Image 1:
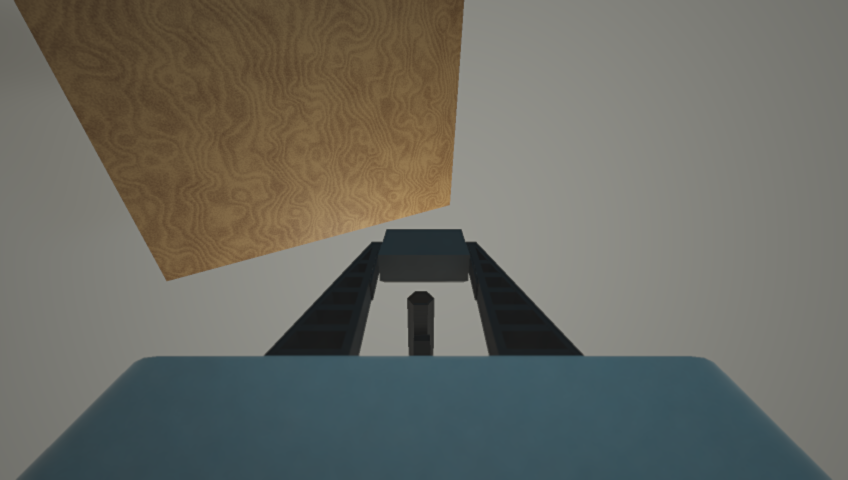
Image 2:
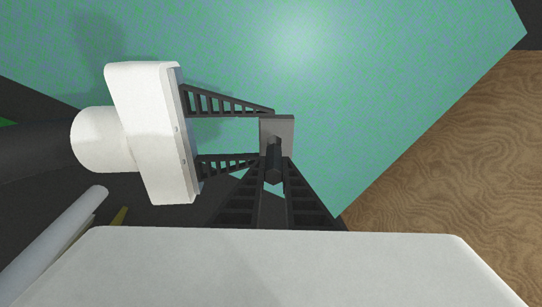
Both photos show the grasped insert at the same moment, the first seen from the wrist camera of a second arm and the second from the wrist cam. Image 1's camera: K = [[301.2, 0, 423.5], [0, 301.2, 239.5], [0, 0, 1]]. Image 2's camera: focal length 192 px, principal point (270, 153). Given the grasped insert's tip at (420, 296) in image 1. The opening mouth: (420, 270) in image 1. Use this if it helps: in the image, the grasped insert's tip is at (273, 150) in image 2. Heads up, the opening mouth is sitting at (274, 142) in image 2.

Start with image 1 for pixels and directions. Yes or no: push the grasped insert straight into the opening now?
Yes. It's lined up and straight, so push it straight in.
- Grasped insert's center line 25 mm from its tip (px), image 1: (420, 331)
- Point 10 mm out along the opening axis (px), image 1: (420, 285)
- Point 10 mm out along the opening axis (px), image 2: (273, 146)
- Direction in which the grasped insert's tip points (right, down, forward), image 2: [0.02, -0.47, 0.88]
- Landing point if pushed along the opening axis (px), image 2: (274, 142)
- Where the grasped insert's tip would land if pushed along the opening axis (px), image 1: (420, 270)
